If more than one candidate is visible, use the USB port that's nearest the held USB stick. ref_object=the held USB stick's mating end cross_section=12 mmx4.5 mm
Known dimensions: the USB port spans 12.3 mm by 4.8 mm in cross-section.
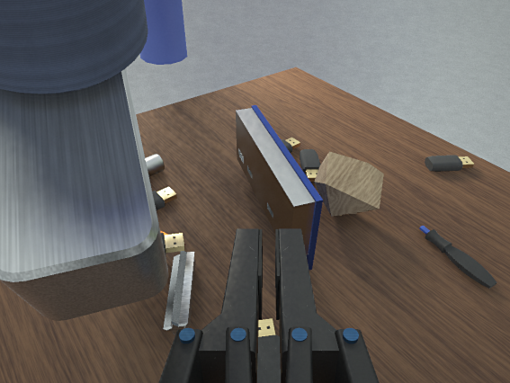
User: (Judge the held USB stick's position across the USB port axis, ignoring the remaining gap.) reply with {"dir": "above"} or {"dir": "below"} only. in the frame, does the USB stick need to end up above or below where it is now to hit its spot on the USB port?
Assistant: {"dir": "above"}

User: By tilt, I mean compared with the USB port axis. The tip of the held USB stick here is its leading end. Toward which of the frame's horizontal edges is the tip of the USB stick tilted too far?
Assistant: Toward the bottom edge

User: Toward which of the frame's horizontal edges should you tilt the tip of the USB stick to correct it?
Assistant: Toward the top edge
